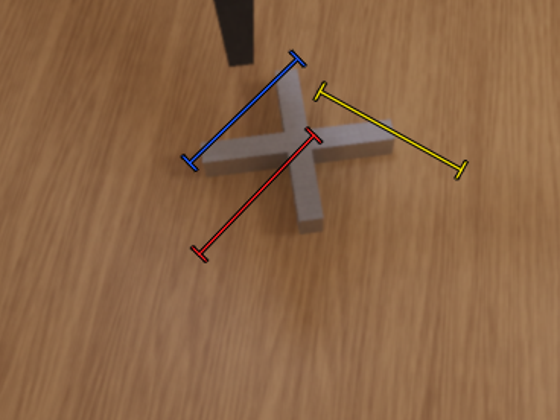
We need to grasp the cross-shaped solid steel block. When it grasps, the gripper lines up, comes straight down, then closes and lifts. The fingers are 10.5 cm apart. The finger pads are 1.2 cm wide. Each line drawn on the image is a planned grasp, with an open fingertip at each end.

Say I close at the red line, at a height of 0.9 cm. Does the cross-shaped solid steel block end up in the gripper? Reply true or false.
false
